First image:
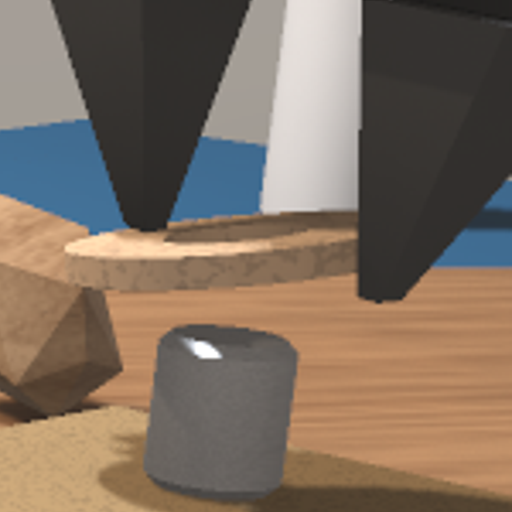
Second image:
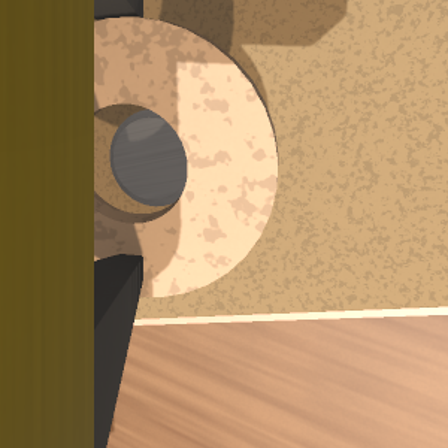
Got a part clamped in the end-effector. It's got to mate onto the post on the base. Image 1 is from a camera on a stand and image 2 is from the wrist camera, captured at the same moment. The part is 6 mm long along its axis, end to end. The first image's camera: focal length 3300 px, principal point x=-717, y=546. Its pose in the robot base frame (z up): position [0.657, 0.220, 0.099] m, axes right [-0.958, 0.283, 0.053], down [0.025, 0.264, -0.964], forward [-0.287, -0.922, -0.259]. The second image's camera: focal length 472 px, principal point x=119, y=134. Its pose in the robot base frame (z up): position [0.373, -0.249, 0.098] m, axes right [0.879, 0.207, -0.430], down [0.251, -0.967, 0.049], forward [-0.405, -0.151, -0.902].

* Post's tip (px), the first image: x=229, y=335
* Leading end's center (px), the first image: x=238, y=265
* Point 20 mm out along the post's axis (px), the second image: x=113, y=168
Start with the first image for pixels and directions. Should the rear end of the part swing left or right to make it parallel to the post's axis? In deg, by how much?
11° right
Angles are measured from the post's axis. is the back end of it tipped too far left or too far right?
left
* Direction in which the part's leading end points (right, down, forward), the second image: [0.33, -0.21, 0.92]
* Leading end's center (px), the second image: x=134, y=158
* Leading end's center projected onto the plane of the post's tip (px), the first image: x=229, y=338
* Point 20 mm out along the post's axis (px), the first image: x=244, y=221
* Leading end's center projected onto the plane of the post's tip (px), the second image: x=156, y=153
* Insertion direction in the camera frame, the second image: [0.43, -0.05, 0.90]
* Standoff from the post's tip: 12.6 mm
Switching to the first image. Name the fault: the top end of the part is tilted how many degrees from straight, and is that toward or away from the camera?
2 degrees away from the camera
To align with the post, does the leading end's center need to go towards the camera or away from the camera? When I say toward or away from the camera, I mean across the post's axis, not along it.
Away
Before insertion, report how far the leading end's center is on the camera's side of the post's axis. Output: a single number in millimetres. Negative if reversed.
2.1
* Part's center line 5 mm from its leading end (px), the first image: x=237, y=237
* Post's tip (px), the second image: x=150, y=158
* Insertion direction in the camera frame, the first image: [-0.05, 0.96, 0.26]
